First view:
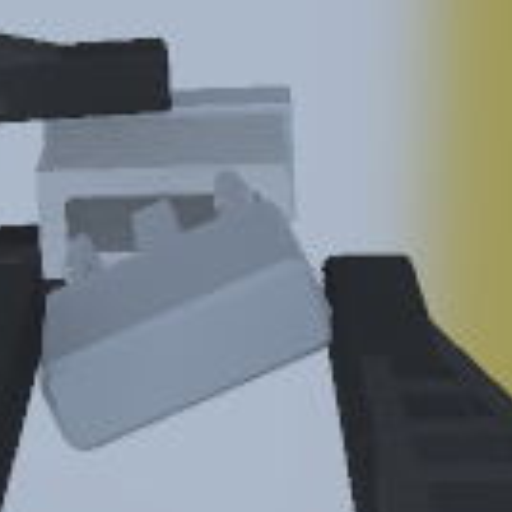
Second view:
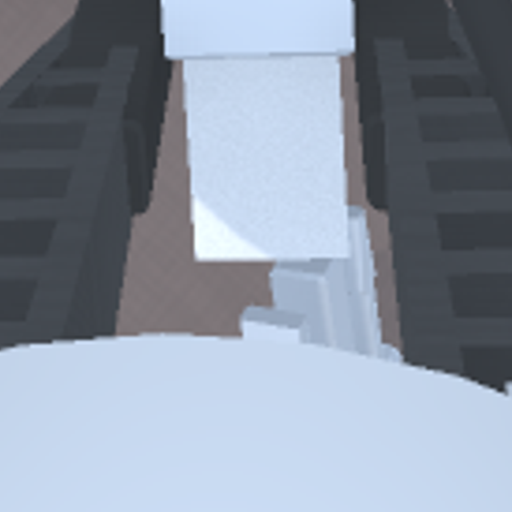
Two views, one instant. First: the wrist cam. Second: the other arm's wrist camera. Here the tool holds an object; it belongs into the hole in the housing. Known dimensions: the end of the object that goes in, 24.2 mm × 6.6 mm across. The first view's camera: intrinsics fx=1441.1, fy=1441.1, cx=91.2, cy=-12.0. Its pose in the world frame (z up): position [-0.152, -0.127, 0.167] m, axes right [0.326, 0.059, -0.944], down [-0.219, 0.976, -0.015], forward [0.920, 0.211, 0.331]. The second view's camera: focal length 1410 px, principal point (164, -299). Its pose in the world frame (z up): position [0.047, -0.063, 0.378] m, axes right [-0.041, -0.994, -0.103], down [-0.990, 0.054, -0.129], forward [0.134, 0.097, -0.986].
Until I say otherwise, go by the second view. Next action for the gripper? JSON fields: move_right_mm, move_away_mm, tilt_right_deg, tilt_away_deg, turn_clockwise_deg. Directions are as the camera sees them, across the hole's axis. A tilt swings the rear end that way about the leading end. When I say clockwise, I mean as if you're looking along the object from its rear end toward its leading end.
{"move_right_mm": -2.8, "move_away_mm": 0.1, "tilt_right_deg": -5, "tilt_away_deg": -6, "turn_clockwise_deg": 21}
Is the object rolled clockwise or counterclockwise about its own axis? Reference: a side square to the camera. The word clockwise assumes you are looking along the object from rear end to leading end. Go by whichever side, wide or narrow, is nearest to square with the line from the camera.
counterclockwise
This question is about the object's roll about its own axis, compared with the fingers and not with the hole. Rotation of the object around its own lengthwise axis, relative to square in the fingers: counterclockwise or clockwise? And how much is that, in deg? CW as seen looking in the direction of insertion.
21° counterclockwise
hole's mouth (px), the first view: (164, 222)
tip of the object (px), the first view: (160, 228)
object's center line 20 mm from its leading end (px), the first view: (172, 283)
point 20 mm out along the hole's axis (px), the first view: (157, 286)
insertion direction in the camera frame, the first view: [0.08, -0.22, 0.97]
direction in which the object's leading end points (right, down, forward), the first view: [-0.02, -0.13, 0.99]
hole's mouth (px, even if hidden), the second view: (275, 182)
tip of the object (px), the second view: (305, 260)
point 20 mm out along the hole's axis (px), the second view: (285, 356)
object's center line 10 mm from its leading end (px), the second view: (316, 340)
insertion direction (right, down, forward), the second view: [-0.06, -0.99, -0.11]
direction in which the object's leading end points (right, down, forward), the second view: [-0.15, -0.97, -0.21]
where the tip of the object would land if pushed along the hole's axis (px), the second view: (300, 182)
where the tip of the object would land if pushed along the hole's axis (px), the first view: (163, 201)
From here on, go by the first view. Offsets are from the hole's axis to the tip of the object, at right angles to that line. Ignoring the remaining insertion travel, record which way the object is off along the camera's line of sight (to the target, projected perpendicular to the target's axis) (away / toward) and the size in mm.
Toward, 2.7 mm
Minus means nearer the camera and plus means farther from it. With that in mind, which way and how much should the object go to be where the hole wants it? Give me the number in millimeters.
+2.7 mm
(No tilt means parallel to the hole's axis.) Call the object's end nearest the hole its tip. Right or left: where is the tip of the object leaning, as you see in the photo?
left
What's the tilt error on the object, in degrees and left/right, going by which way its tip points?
5° left
